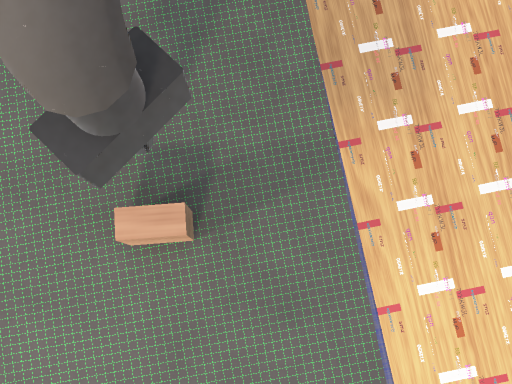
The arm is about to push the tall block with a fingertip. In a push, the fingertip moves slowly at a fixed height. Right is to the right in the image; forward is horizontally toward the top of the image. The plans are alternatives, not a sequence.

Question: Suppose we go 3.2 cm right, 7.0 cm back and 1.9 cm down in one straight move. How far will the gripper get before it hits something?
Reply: About 4.8 cm

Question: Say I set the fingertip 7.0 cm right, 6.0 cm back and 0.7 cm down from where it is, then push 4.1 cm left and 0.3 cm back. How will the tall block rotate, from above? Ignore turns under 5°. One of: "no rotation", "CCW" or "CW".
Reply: no rotation

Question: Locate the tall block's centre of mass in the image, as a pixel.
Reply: [156, 225]

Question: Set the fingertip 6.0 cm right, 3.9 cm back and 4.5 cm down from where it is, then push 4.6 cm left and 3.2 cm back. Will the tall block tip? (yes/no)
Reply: no

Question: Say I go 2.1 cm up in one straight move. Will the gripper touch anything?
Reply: No.
